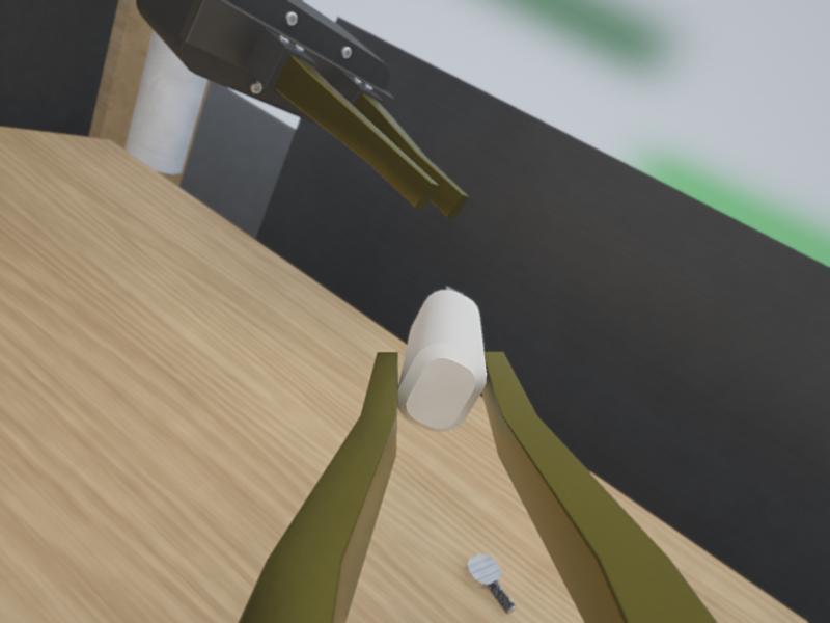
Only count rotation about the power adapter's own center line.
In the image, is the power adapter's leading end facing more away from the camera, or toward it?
Away

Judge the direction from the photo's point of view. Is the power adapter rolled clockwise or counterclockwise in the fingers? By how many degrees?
Clockwise, 25.2°

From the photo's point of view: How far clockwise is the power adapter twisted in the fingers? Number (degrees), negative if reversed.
+25.2

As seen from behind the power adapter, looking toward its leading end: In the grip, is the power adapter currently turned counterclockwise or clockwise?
Clockwise

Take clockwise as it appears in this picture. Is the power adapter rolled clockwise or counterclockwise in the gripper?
Clockwise
